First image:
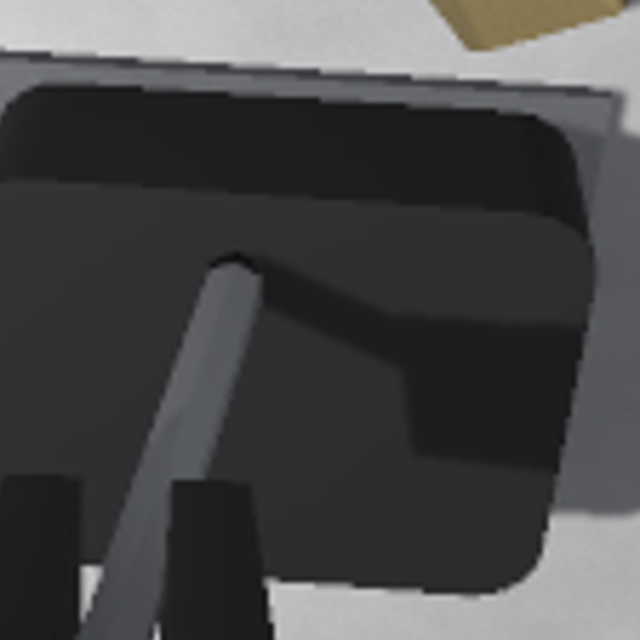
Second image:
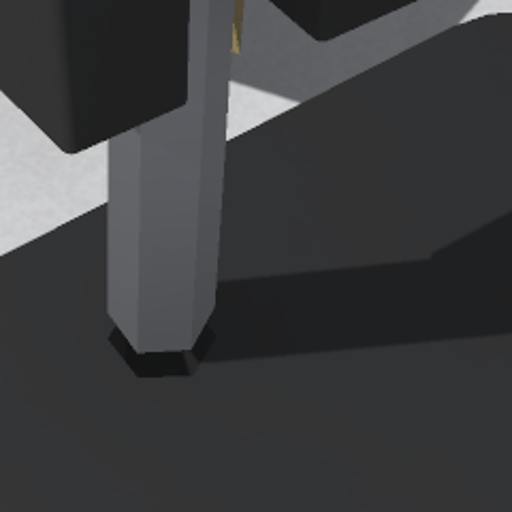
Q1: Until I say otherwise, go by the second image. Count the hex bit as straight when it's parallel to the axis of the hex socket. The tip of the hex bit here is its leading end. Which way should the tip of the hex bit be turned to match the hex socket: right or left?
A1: Left
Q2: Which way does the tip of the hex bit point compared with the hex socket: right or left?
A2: Right
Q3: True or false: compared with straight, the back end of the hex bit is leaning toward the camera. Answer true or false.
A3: true
